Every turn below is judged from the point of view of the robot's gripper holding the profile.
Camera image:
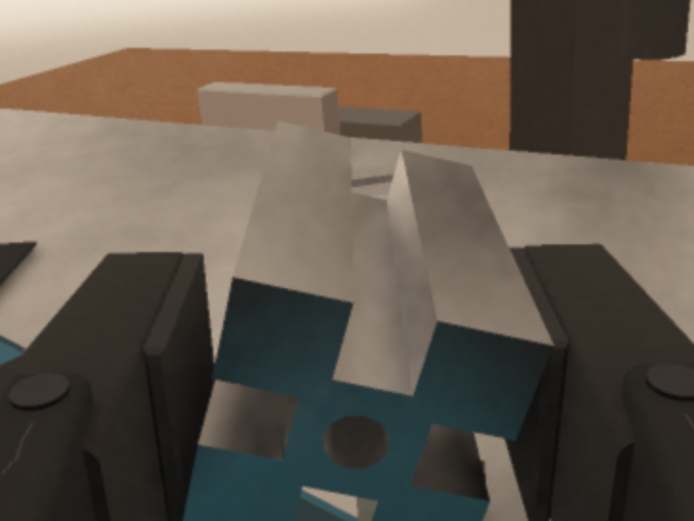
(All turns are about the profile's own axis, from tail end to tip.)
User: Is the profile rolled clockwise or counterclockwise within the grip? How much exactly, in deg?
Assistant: clockwise, 15°
